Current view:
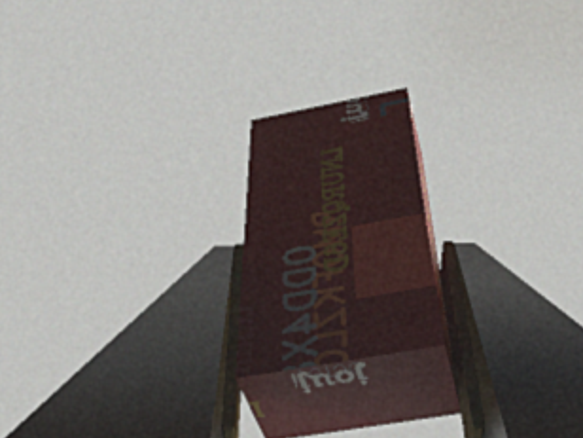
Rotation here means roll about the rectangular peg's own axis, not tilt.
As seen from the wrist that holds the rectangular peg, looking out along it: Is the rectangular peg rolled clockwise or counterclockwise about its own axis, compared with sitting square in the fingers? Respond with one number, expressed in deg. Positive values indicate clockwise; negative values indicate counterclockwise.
-13.3

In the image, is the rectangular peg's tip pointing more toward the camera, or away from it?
Away
